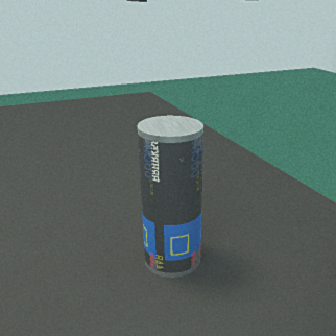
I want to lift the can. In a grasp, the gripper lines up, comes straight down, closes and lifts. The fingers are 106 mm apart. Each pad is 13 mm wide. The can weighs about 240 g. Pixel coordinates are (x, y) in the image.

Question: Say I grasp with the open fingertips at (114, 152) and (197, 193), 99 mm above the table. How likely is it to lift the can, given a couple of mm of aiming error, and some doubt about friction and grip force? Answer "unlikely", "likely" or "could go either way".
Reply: could go either way
